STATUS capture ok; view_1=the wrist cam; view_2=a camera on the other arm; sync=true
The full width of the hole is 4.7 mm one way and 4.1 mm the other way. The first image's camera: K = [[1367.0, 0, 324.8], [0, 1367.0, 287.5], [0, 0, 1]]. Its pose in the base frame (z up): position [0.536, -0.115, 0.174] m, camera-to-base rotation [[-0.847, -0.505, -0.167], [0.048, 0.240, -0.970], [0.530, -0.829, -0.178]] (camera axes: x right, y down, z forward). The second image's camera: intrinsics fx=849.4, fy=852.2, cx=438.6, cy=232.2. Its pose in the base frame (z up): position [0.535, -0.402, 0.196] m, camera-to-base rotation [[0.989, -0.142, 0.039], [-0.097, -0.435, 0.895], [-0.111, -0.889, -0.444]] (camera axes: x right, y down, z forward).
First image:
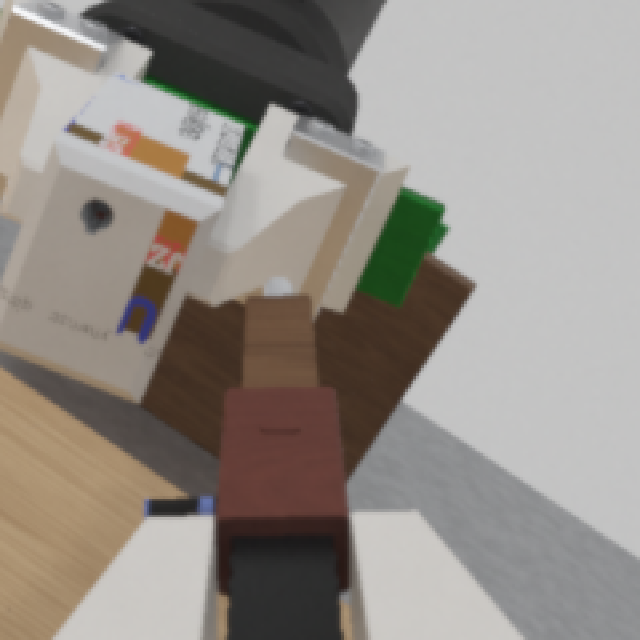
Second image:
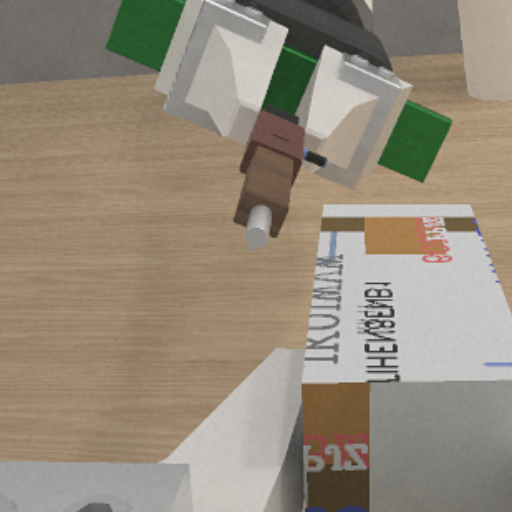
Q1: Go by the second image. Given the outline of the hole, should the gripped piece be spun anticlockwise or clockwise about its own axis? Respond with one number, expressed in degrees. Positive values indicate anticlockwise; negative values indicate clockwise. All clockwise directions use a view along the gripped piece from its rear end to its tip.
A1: -24
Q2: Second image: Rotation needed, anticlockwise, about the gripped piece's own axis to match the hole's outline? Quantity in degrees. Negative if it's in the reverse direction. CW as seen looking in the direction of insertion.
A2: -24
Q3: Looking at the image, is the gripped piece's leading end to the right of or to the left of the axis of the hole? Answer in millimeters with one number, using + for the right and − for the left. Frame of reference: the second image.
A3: -24.3
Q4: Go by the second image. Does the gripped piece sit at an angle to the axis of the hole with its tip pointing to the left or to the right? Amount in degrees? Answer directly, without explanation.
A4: Right, 2 degrees
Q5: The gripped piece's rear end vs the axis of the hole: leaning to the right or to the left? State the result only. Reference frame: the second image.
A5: Left
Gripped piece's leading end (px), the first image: (278, 289)
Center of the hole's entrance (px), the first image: (96, 215)
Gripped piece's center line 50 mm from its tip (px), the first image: (281, 469)
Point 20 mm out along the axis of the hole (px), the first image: (67, 263)
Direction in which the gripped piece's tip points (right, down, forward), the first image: [-0.04, -0.33, 0.94]
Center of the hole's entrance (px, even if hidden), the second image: (414, 238)
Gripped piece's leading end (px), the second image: (256, 237)
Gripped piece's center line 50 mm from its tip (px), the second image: (273, 151)
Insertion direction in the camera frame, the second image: [0.09, 0.35, -0.93]
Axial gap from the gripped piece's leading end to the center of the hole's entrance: 0.2 mm
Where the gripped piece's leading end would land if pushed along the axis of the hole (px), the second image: (256, 238)
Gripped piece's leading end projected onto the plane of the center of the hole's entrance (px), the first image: (278, 289)
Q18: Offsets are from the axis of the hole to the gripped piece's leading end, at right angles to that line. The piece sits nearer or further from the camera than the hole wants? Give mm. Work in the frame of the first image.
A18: Further, 1.8 mm.
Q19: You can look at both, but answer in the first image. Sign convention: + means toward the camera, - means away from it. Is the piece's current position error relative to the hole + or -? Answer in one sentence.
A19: The error is -.
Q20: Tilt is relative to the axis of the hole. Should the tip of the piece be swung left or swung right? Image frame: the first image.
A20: It should be swung right.
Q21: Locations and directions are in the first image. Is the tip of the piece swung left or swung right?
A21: It's swung left.
